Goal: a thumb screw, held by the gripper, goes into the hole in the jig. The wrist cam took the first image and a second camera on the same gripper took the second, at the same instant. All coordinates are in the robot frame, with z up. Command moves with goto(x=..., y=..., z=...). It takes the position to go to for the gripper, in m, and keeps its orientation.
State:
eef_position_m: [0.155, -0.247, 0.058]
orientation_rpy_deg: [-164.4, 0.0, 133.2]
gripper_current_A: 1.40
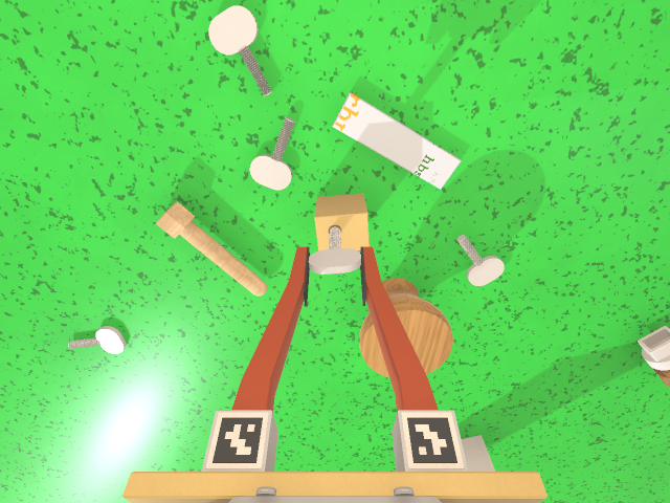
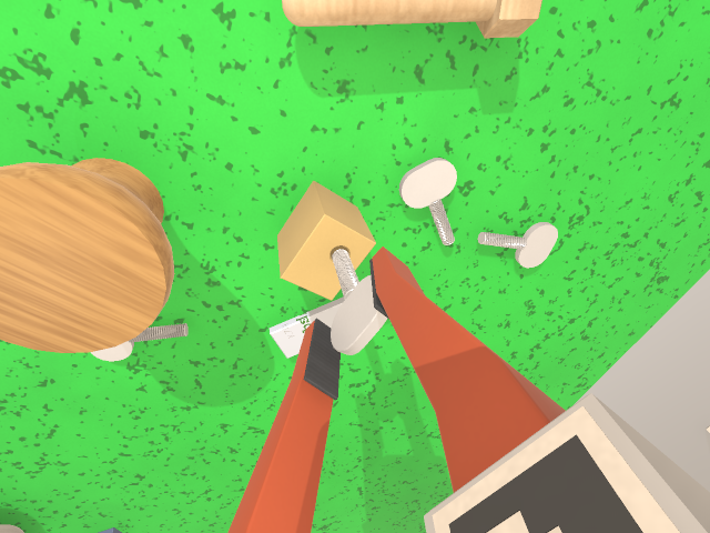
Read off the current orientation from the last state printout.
[-164.4, 0.0, 133.2]

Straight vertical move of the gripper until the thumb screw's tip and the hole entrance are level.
goto(x=0.155, y=-0.247, z=0.057)
